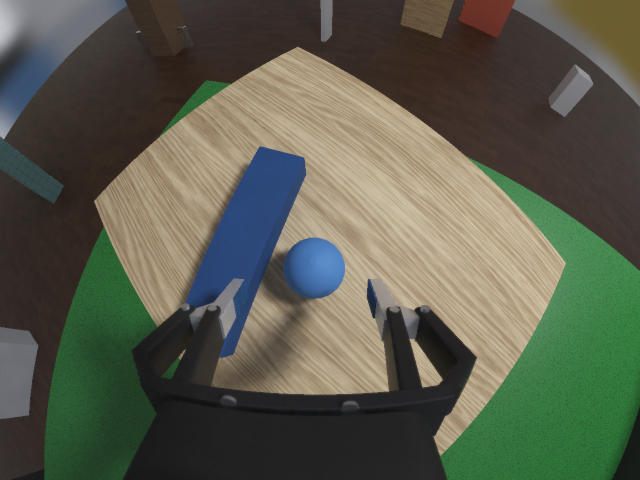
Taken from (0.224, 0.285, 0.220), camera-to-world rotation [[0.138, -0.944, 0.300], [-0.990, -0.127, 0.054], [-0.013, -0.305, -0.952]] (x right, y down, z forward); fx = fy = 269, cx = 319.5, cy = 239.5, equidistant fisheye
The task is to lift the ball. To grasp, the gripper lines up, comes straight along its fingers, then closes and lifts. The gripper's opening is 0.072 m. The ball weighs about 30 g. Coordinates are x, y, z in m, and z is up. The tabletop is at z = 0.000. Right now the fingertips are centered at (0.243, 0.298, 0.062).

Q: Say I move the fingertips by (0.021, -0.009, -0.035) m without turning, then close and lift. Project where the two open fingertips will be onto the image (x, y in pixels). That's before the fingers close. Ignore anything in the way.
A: (276, 268) and (374, 267)

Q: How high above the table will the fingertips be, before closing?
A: 0.027 m

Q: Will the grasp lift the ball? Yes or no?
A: Yes
